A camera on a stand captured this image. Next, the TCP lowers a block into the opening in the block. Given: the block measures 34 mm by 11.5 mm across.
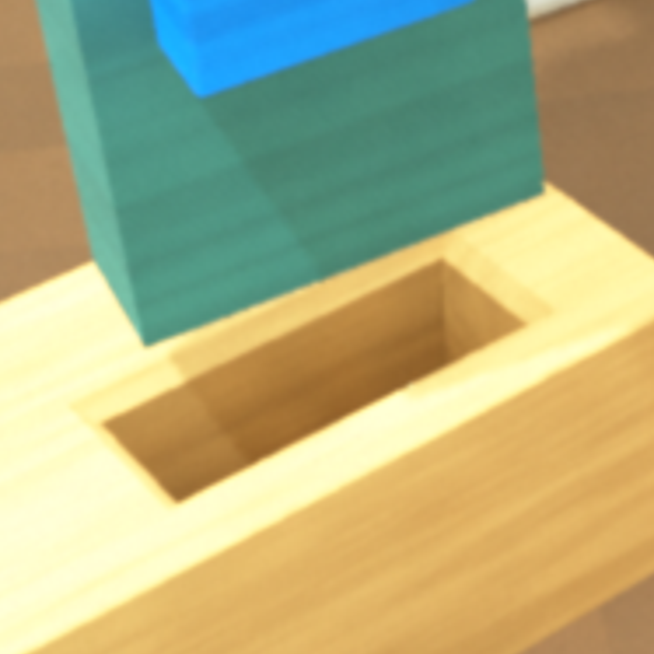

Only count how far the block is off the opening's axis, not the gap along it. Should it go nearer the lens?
No

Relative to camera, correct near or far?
Far

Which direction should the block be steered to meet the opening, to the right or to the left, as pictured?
It should be steered to the left.

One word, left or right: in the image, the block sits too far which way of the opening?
right

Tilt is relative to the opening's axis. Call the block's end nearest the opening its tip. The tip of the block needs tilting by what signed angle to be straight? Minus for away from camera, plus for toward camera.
+2°

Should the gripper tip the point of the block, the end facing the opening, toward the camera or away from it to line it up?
Toward the camera

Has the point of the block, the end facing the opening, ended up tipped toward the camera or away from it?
Away from it

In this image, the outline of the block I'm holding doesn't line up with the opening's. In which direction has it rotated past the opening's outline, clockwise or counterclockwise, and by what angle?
Clockwise, 11°.

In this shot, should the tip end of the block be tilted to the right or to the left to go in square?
It should be tilted to the left.
